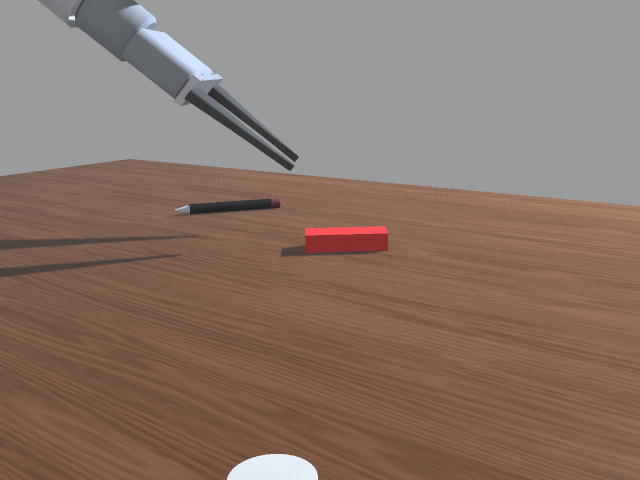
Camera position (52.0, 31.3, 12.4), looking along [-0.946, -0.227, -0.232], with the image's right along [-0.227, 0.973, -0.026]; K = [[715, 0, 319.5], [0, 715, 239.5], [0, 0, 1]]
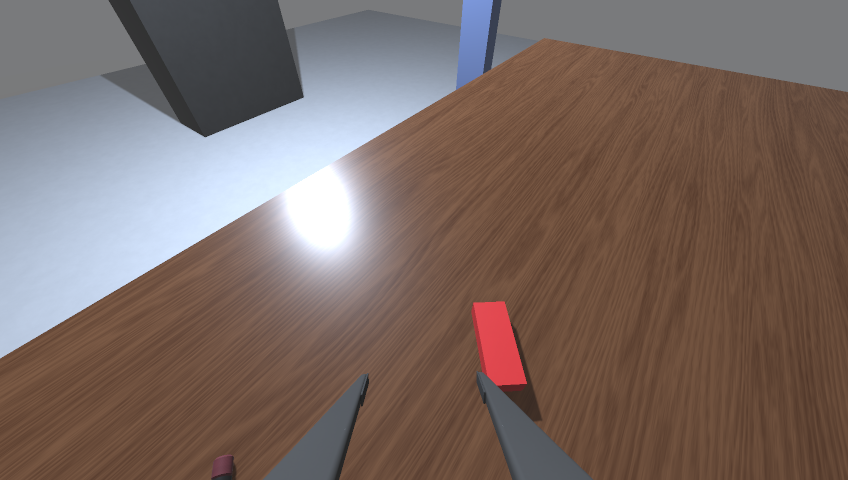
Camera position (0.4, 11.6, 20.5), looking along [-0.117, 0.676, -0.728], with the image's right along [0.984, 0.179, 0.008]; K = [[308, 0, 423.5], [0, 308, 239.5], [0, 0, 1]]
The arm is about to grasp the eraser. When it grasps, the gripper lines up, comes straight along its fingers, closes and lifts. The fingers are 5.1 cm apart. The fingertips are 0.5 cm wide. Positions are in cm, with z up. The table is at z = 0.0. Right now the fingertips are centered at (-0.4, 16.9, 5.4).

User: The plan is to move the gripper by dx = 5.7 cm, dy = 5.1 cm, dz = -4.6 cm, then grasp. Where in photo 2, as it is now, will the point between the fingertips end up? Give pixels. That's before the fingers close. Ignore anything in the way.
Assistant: (519, 341)

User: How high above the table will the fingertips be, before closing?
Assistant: 0.8 cm

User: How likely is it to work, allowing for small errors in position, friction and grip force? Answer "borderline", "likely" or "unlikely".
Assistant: borderline

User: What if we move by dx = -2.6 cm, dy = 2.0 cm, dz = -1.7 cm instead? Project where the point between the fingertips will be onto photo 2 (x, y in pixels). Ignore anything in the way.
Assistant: (383, 343)

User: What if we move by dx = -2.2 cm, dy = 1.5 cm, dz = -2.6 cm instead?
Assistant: (389, 360)

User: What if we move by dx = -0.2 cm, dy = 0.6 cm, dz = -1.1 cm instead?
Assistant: (420, 372)

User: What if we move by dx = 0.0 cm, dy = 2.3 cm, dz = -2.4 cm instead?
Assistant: (429, 351)

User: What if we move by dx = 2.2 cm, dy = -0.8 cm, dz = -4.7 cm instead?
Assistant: (458, 429)

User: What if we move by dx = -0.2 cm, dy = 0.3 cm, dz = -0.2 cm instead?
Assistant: (420, 371)
